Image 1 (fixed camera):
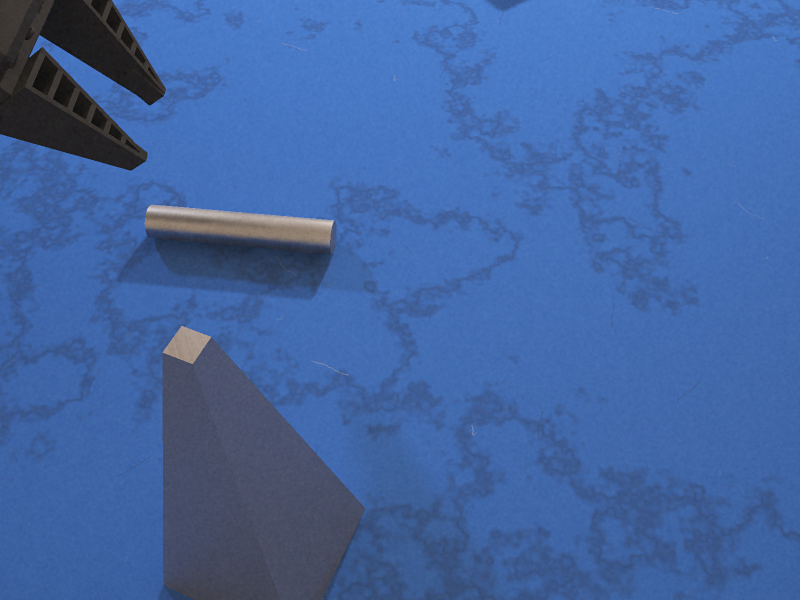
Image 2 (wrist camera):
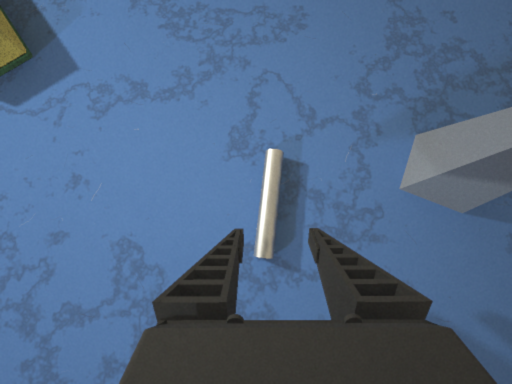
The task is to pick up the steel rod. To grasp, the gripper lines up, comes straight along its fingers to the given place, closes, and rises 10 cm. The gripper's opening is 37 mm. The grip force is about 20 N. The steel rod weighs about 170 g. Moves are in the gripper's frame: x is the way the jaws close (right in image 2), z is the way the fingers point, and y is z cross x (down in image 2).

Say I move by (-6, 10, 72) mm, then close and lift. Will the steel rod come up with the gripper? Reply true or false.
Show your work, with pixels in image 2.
Open fingertips: (242, 197) and (283, 197)
Their height above the table: 10 mm
Way in: clear.
The fingers overlap it by 12 mm from their tips.
Width at the pads: 17 mm
Once gripped, the pads press on it about 10° from head-on.
Weight: about 170 g
Center of mass: (269, 202)
The pads can hold that.
Answer: true

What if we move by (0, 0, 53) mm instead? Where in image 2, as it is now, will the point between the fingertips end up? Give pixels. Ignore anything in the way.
(271, 196)

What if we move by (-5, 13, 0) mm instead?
(266, 254)

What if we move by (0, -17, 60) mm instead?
(270, 173)

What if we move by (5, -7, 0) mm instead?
(284, 224)
